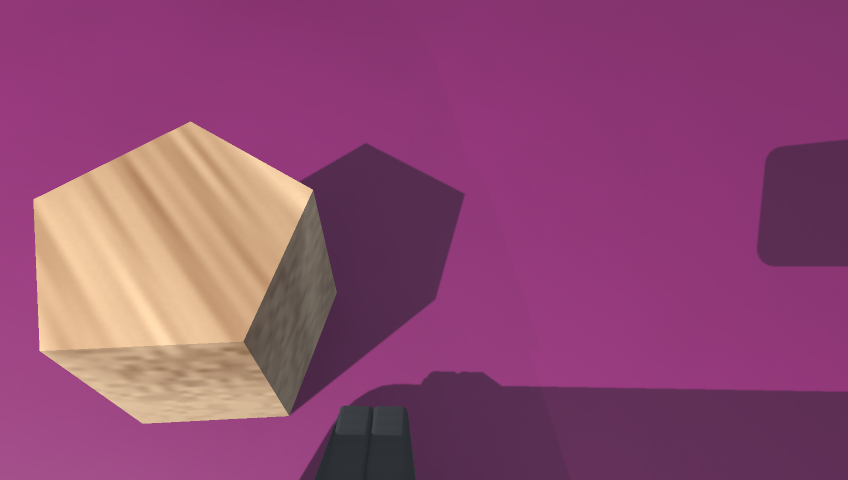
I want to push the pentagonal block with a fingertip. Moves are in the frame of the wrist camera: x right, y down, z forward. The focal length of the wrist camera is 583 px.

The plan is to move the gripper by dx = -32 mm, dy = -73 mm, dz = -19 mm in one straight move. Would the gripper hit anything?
Yes.

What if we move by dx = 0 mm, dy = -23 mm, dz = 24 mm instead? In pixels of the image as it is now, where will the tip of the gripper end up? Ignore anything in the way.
(383, 321)
